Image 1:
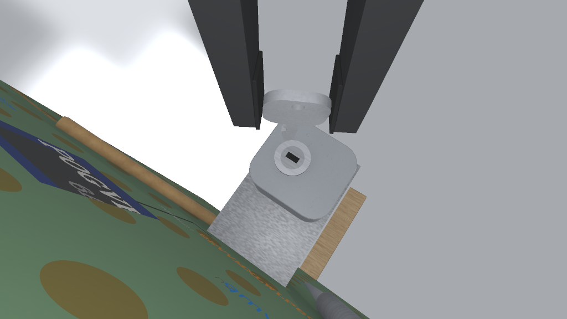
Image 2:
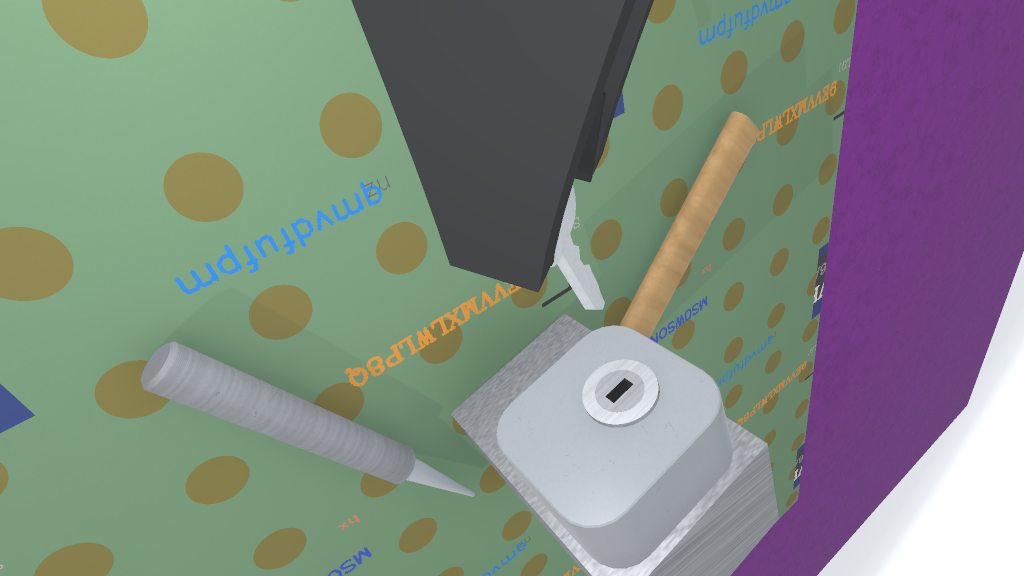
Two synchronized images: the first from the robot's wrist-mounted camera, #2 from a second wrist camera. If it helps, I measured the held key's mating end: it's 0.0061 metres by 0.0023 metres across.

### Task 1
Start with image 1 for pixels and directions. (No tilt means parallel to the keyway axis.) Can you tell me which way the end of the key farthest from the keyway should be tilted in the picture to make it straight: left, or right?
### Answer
Left
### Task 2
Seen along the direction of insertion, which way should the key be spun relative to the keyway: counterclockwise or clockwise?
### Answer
It should be spun clockwise.
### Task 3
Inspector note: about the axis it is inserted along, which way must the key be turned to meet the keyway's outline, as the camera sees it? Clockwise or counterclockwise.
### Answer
clockwise
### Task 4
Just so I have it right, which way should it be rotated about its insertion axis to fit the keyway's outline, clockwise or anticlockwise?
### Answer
Clockwise
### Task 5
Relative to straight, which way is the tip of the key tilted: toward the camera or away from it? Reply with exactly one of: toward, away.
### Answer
away
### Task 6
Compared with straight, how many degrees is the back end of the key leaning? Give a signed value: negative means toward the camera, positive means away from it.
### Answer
-3°
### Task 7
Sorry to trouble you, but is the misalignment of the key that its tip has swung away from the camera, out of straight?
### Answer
Yes
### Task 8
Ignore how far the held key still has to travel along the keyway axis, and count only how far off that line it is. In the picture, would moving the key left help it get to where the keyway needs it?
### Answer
No
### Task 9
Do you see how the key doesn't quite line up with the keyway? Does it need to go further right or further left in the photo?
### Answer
It needs to go further right.
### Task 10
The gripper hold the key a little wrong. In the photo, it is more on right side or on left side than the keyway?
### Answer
Left side
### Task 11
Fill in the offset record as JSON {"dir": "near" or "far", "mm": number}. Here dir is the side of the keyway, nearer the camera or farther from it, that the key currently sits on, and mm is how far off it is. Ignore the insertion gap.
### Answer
{"dir": "far", "mm": 1}
